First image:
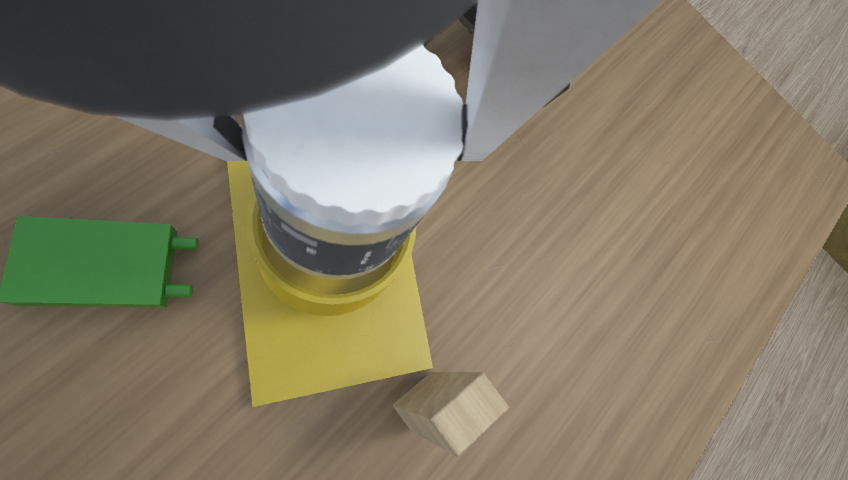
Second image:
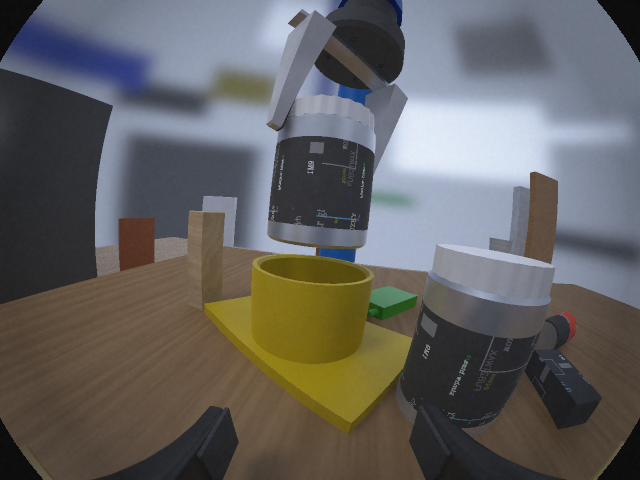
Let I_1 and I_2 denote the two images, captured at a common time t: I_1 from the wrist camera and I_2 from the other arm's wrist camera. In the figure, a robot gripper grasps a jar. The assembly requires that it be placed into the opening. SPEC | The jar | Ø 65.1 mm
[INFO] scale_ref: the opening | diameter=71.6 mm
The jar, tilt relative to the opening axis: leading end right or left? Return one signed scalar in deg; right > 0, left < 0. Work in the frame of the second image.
0.3
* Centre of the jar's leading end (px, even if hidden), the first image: (337, 209)
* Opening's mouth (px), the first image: (335, 220)
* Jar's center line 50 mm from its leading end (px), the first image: (348, 162)
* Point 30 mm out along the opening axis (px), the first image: (339, 199)
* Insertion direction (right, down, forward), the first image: [-0.25, 0.27, 0.93]
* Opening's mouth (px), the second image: (313, 266)
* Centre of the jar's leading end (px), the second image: (316, 240)
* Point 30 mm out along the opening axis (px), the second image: (318, 221)
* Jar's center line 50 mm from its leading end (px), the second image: (323, 165)
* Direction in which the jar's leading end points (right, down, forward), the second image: [-0.10, 0.99, 0.12]
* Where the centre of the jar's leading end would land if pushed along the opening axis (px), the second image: (313, 266)
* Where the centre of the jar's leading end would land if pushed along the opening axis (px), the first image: (335, 220)
